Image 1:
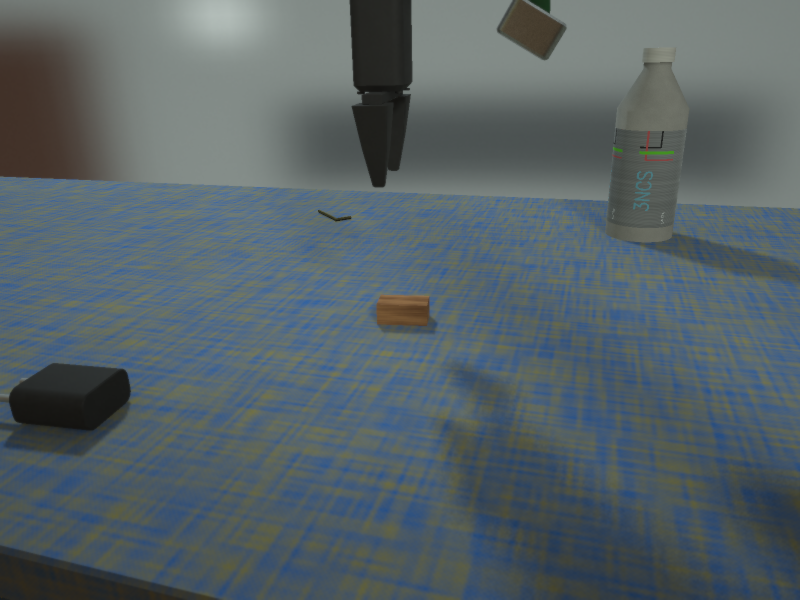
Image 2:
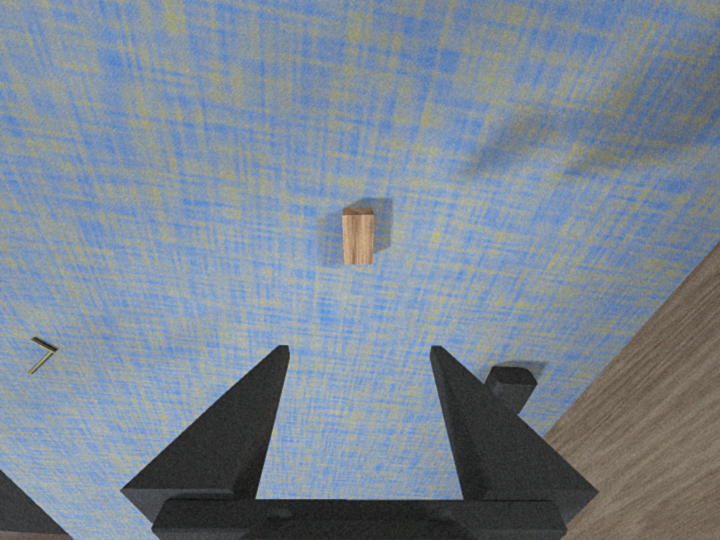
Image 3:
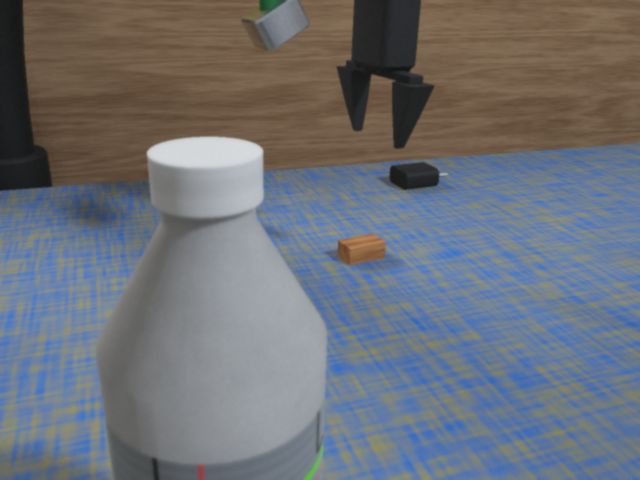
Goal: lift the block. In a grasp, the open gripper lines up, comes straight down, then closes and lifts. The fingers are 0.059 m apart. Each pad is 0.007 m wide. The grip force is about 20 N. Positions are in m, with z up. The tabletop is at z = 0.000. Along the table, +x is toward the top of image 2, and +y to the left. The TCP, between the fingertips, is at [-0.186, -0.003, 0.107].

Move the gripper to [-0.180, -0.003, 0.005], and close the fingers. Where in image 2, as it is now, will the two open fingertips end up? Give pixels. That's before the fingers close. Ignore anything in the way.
[319, 238] and [400, 239]

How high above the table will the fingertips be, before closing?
0.005 m

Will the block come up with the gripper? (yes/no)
yes
